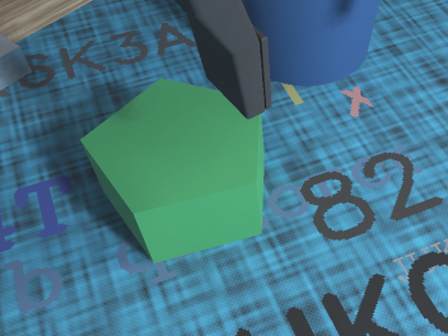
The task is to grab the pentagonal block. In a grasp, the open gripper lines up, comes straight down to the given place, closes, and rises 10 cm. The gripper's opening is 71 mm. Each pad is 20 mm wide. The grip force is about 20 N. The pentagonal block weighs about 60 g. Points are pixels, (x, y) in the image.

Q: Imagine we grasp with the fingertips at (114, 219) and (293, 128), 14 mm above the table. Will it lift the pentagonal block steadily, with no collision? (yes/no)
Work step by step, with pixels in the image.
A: Way in: clear.
The fingers overlap it by 14 mm from their tips.
Width at the pads: 57 mm
Once gripped, the pads press on it head-on.
Weight: about 60 g
Center of mass: (186, 167), 6 mm horizontally from the middle of where it's gripped
The pads can hold that.
Answer: yes
